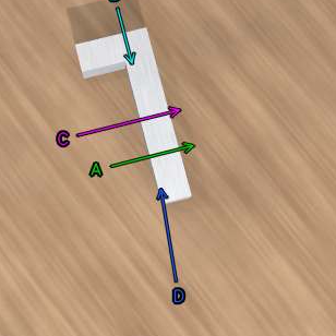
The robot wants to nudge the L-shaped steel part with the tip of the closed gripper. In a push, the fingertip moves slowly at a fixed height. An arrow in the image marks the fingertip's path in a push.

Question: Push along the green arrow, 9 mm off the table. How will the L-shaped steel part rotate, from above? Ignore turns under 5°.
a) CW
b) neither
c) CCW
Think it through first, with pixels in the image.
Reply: The push goes from (111, 166) to (193, 145).
In the image, it goes mostly right.
The center of mass is at (142, 103).
The push's line passes below the center of mass.
Pushing right, below the center of mass, turns it counterclockwise.
Answer: c
